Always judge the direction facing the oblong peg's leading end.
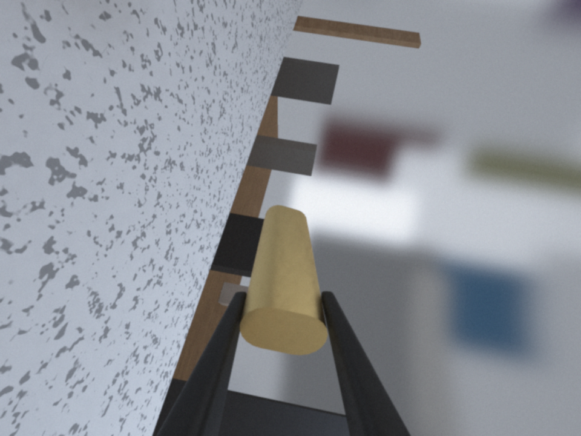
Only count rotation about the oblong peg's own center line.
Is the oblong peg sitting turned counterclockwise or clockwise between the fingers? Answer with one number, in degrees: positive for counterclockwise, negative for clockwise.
16
